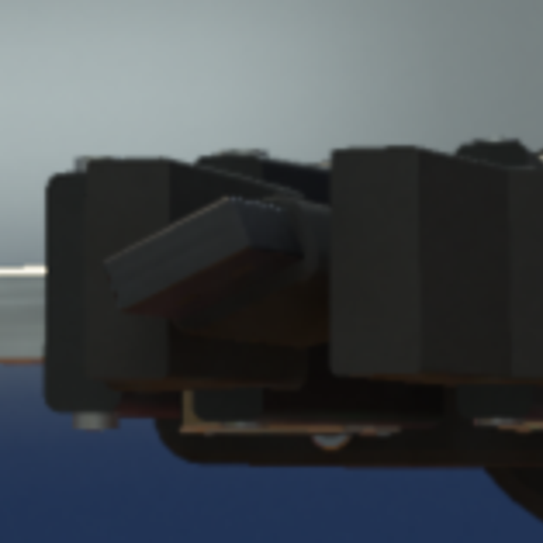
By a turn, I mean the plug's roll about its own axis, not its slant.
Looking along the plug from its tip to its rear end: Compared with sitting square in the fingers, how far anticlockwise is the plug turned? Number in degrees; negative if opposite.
24
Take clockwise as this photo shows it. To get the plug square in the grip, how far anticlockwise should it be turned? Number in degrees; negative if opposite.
-24
